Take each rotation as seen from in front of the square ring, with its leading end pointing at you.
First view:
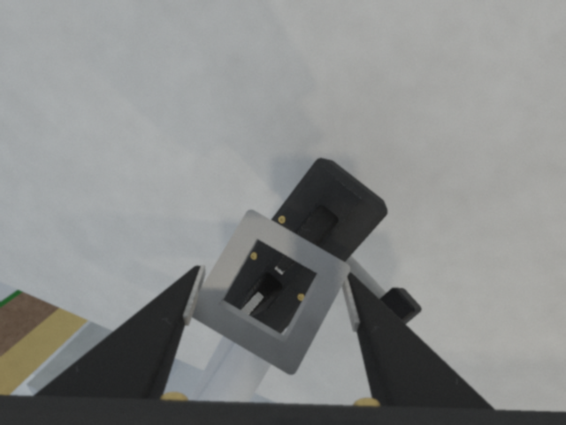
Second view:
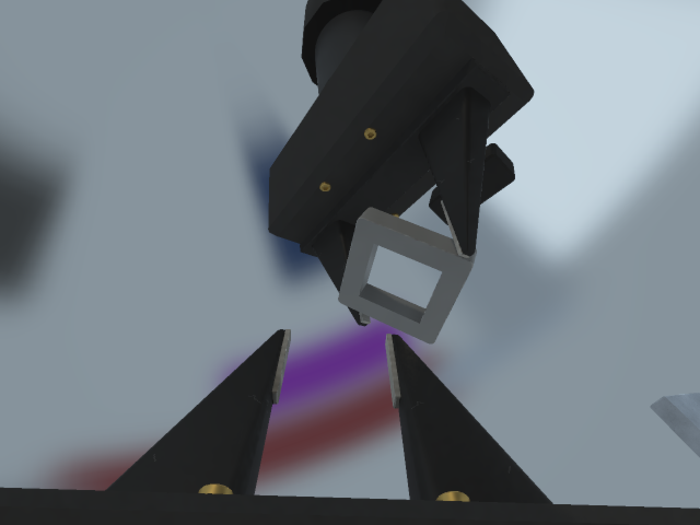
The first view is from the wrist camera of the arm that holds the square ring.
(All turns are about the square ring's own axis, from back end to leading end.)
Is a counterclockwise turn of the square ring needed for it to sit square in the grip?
no
